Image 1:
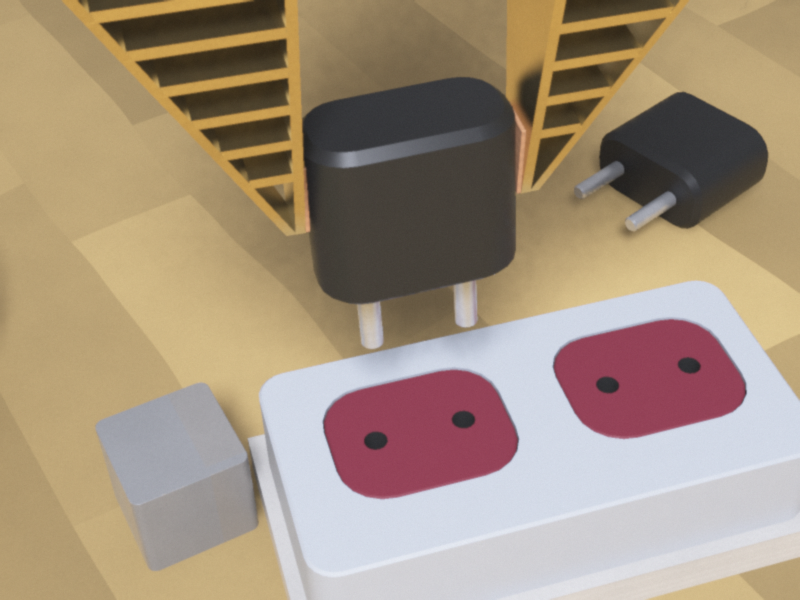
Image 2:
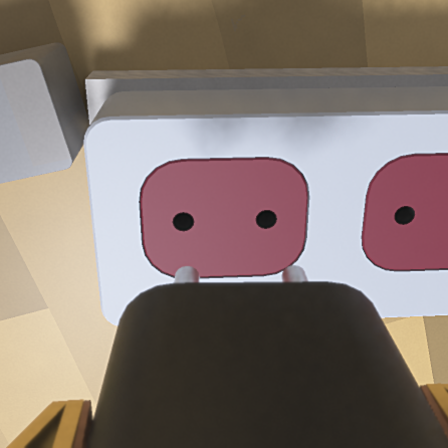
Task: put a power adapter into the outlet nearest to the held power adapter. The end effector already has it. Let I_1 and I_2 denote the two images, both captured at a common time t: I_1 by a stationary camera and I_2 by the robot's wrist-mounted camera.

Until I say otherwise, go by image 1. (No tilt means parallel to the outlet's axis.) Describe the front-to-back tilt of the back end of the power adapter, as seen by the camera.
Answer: Leaning away from the camera

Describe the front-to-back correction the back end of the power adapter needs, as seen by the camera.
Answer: Leaning toward the camera

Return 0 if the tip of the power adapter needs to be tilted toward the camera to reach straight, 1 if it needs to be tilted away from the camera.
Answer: 1

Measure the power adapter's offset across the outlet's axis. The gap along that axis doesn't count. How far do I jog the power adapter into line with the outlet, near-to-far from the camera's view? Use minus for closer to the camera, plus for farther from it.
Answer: -3.0 mm

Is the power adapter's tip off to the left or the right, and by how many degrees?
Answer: The right, 2°
